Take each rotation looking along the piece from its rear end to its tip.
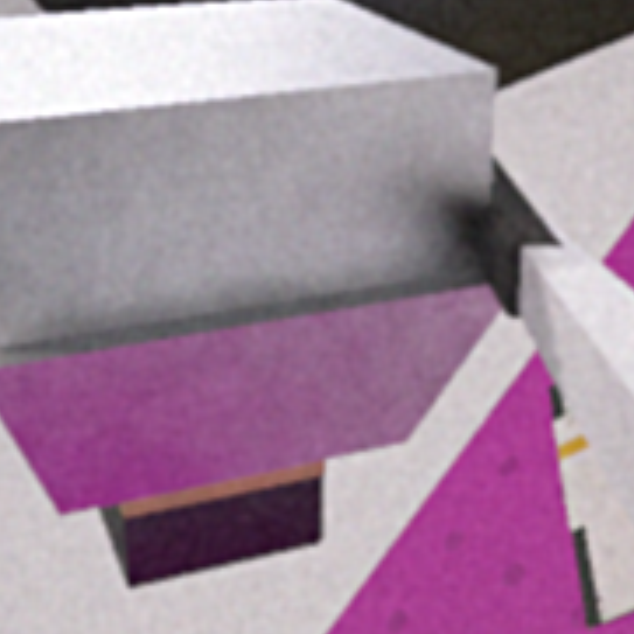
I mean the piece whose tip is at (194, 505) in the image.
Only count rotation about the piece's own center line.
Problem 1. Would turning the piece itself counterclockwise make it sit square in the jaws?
no
